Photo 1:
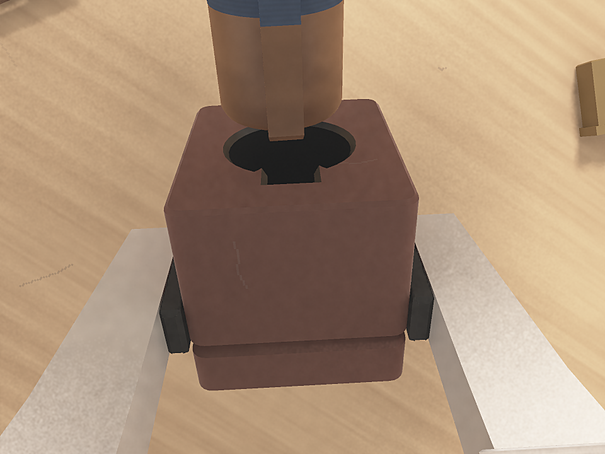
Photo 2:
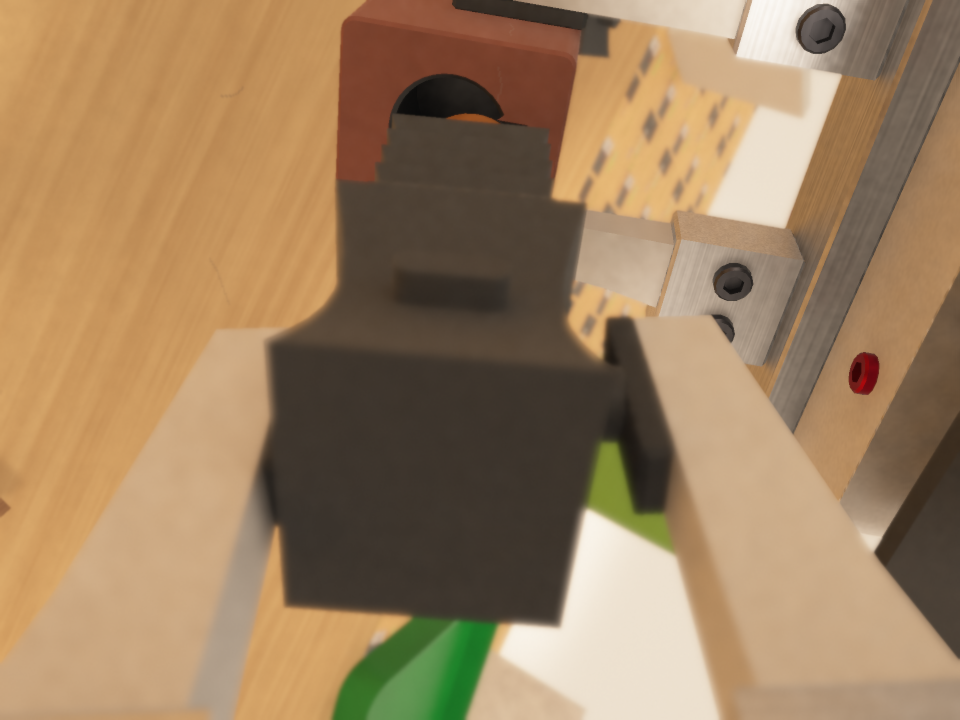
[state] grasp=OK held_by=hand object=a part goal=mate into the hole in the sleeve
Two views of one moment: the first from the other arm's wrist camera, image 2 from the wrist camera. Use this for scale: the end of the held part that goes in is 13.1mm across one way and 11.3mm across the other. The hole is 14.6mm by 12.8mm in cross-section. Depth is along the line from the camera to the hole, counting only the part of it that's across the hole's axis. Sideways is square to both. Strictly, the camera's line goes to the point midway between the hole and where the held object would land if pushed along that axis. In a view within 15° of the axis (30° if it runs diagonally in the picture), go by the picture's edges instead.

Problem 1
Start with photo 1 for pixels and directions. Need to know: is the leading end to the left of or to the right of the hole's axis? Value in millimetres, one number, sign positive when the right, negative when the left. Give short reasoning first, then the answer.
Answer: Leading end at (281, 103), hole at (289, 144)
Gap along the axis ≈ 5.7 mm
Pushed straight in, it lands at (284, 158)
Its miss has a component of 5.3 px to the left
Scale that way ≈ 9.79 px/mm
Offset = 5.3 / 9.79 = 0.5 mm
So: -0.5
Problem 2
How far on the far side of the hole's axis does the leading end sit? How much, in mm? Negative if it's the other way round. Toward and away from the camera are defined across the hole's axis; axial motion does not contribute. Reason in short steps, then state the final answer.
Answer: Photo 1: leading end at (281, 103), hole at (289, 144)
Photo 2: leading end at (469, 163), hole at (448, 135)
Let g be the gap along the axis, d the offset away from photo 1's camera, and s the offset to the right in photo 1
s ≈ -0.5 mm
In photo 1 it looks 3.8 mm out along the axis: 0.91 g + 0.41 d = 3.8
In photo 2 it looks 3.4 mm across the axis (right is positive): -0.95 d - 0.31 s = 3.4
Solving: g = 5.7 mm, d = -3.4 mm
So: -3.4
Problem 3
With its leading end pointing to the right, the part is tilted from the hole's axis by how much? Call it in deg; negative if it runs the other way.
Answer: 0
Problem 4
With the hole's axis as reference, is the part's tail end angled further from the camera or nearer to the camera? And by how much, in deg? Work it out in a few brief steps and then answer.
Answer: If it were straight, the part would be seen about 70° from end-on
It's seen about 65° from end-on
Its tail end leans 70 - 65 = 5° nearer to the camera, so its leading end points further from the camera
So: 5° nearer
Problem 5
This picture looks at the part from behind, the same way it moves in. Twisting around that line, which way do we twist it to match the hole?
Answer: Clockwise.
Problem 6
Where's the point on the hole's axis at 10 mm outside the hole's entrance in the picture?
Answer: (284, 46)
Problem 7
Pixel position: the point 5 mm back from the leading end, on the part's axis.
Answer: (278, 50)
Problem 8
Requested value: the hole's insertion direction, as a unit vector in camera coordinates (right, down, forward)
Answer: [0.03, 0.84, 0.55]
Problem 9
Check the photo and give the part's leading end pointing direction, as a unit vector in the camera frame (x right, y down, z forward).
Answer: [0.02, 0.78, 0.62]
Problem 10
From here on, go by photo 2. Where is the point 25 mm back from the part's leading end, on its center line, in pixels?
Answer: (457, 274)
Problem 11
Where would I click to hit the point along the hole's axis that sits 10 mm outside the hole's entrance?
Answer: (433, 167)
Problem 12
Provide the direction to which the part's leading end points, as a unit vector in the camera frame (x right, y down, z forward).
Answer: [0.03, -0.57, 0.82]
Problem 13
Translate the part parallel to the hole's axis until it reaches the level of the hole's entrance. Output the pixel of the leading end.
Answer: (476, 144)
